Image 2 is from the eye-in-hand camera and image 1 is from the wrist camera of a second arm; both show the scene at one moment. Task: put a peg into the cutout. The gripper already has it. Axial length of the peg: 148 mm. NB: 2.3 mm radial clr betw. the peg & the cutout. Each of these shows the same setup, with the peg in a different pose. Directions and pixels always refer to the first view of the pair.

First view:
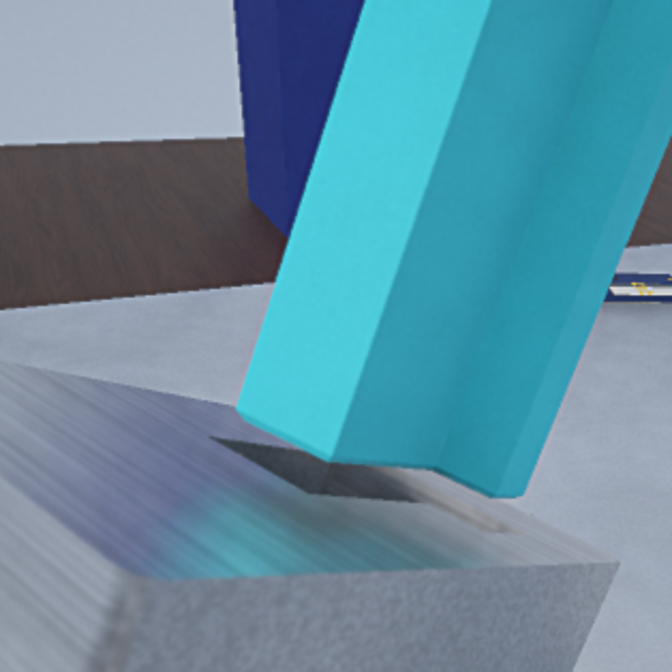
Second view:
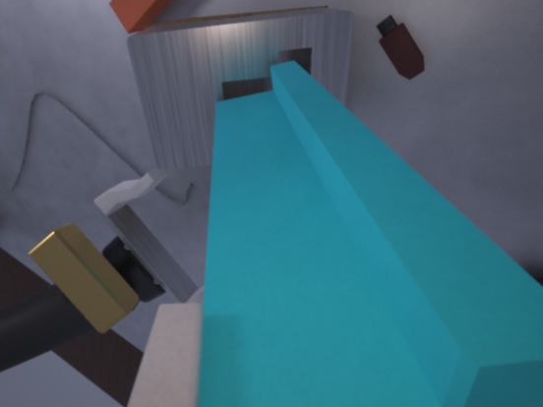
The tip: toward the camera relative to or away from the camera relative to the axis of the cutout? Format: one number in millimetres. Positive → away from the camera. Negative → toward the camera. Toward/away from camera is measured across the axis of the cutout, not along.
-6.0

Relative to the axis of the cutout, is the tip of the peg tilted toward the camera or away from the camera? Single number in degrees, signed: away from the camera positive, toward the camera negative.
0
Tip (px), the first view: [361, 449]
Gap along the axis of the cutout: 5.2 mm

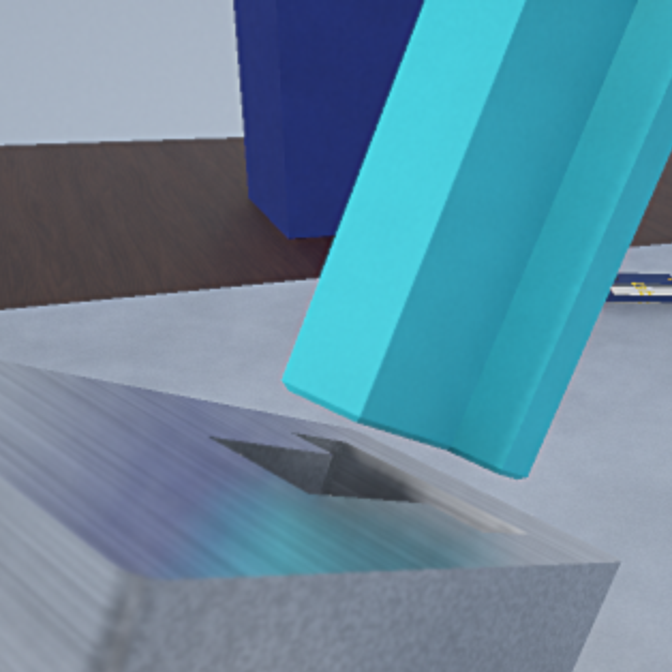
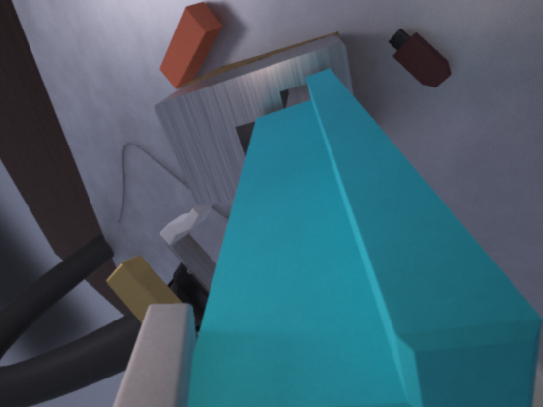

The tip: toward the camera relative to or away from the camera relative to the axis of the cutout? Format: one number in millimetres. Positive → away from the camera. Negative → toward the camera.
14.0

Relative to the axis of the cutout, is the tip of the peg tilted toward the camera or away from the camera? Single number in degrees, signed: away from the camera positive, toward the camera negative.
-3
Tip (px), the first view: [386, 427]
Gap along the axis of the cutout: 7.5 mm

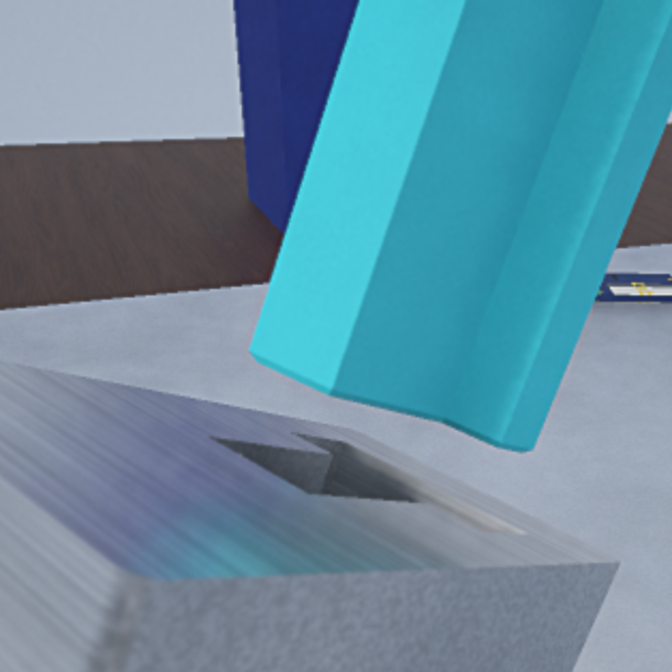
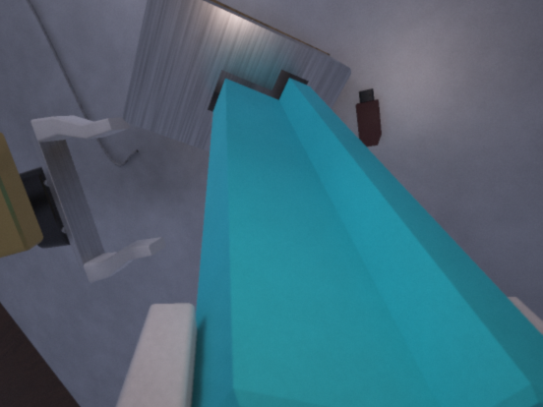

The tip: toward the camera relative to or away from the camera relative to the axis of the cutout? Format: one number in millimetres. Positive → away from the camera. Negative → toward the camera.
1.0

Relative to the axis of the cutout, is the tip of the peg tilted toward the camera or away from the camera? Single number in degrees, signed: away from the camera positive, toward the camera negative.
0
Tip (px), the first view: [372, 399]
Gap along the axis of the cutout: 12.3 mm

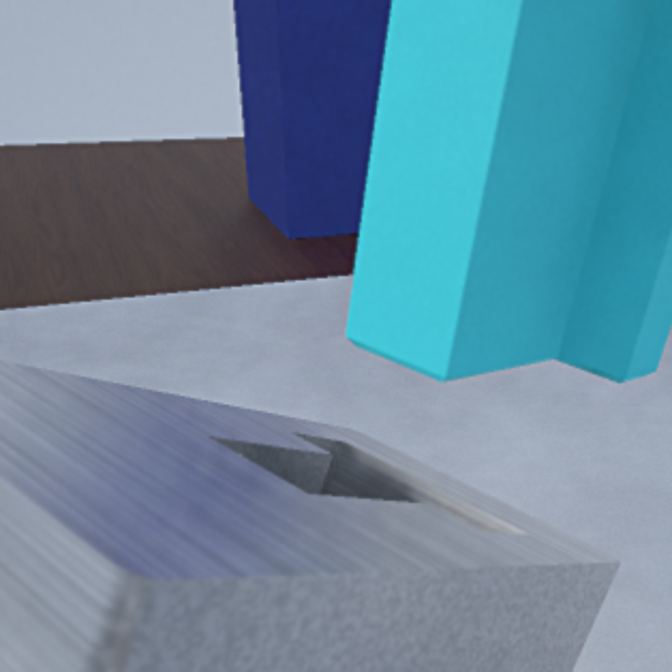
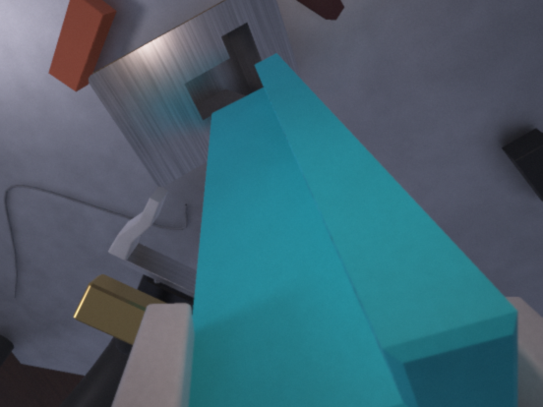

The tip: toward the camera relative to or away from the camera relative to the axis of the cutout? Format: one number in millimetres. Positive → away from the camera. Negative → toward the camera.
-6.8

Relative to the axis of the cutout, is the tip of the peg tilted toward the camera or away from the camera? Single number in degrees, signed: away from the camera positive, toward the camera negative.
14
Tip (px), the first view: [478, 350]
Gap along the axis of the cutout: 25.1 mm
